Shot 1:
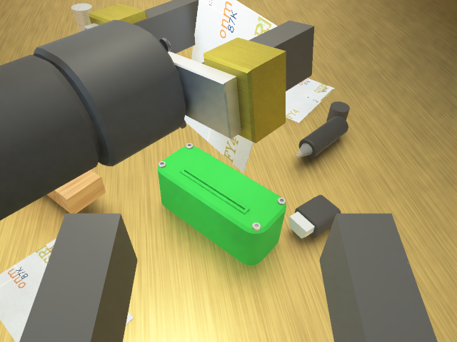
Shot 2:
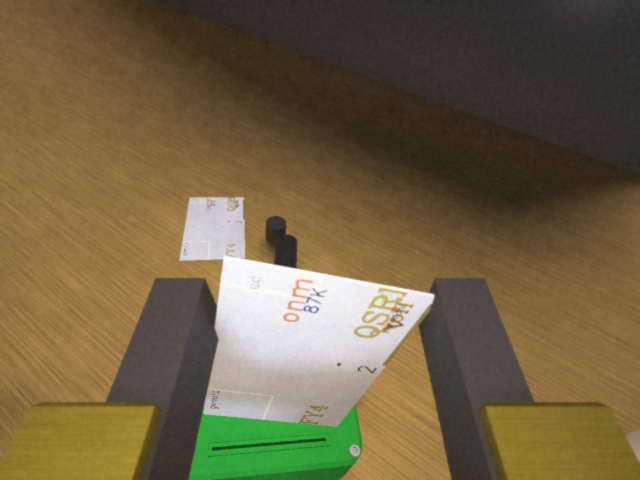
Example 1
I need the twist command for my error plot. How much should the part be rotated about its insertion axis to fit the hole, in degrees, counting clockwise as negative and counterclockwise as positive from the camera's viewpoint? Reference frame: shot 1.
6.1°
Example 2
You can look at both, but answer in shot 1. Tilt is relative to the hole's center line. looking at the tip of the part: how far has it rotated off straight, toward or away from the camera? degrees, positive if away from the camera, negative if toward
+3.4°
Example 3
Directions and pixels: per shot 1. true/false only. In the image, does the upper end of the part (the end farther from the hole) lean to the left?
false
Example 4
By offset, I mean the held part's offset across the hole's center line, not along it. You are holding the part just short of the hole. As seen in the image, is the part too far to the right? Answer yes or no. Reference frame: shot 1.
No
